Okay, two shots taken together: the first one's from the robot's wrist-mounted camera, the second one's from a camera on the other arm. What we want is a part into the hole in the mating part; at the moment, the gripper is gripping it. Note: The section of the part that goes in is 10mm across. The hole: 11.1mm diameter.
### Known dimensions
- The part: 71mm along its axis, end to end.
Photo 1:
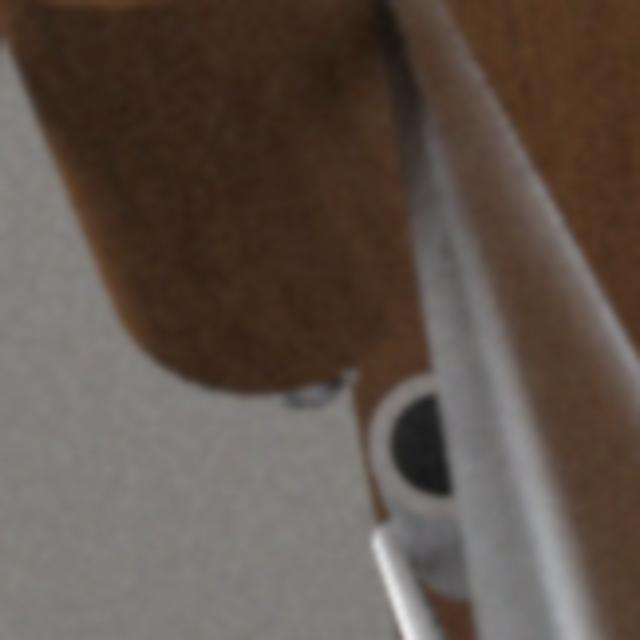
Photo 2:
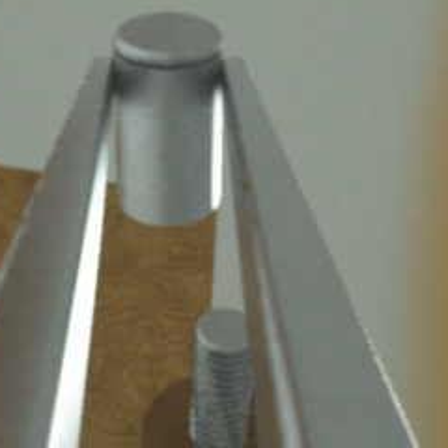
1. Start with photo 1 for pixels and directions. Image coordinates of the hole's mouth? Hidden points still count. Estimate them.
(442, 443)
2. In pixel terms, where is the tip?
(306, 360)
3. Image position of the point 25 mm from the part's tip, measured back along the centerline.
(261, 227)
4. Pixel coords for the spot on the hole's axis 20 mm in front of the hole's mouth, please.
(417, 361)
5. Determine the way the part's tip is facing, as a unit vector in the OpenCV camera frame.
[0.19, 0.63, 0.75]
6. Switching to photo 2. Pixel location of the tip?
(226, 327)
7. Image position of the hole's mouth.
(168, 194)
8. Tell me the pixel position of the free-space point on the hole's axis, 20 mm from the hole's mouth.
(168, 300)
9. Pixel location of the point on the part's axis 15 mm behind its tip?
(221, 397)
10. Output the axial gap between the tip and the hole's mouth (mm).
26.7
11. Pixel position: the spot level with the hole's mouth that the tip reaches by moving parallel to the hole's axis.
(231, 189)
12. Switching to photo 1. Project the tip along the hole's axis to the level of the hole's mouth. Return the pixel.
(352, 470)
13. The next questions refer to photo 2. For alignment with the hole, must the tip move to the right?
no
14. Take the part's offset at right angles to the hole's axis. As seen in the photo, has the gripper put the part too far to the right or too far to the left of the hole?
It has put it too far to the right.
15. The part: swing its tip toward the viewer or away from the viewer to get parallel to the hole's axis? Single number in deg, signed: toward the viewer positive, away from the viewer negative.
1
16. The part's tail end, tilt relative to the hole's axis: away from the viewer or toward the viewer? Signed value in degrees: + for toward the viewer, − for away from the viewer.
1
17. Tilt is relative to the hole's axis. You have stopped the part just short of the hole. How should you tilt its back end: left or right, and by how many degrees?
Right, 2°
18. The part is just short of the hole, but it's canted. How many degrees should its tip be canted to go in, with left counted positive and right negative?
+2°
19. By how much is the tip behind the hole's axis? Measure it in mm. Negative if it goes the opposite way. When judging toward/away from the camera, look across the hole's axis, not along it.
1.8
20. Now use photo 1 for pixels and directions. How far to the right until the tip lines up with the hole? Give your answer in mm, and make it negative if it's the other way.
9.7
